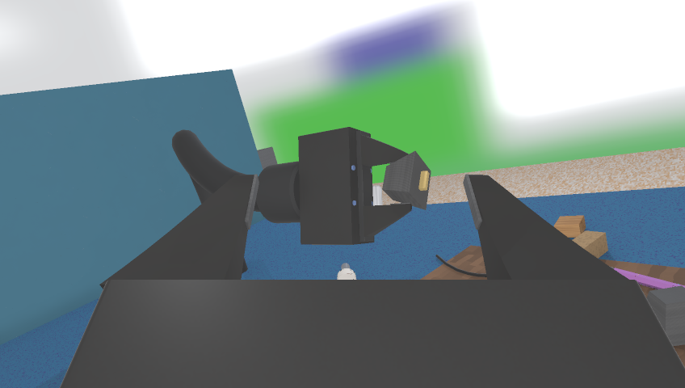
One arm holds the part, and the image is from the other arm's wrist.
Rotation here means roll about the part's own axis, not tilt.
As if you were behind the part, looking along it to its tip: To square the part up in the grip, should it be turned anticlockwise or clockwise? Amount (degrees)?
clockwise, 23°
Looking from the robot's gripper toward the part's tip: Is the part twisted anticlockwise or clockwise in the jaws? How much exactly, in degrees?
anticlockwise, 23°
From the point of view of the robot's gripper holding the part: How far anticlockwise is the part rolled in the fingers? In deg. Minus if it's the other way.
23
